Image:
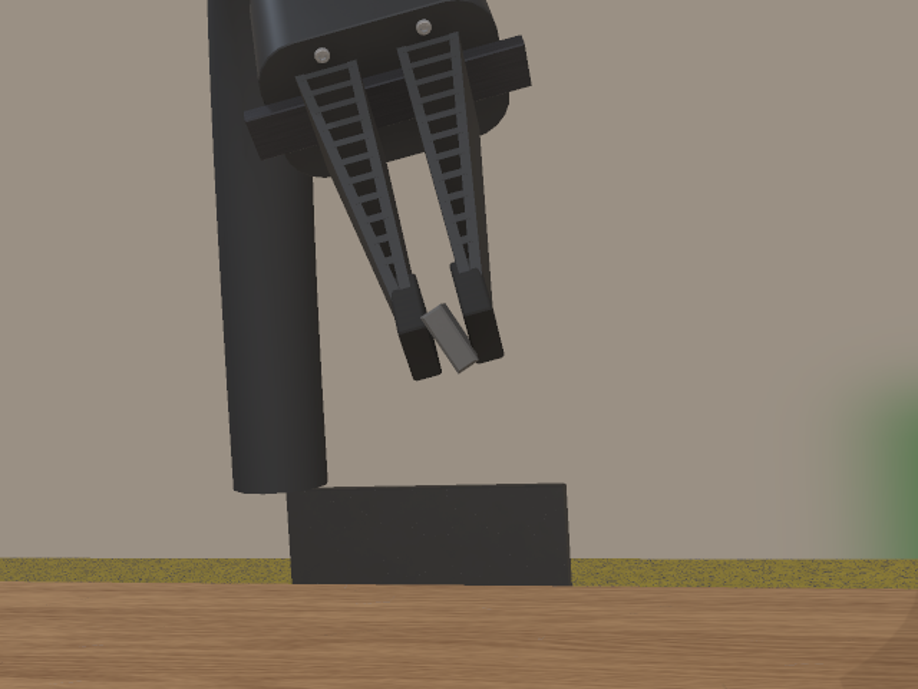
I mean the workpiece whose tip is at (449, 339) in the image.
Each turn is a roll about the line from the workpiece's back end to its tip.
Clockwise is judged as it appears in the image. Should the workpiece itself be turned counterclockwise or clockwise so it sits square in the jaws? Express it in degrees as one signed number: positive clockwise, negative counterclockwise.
+19

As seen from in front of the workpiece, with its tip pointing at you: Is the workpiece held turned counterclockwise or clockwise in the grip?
counterclockwise

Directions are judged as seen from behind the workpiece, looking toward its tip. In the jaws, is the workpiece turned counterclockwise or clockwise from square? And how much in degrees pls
clockwise, 19°

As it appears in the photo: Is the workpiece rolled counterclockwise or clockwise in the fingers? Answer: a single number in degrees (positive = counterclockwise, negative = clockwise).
+19
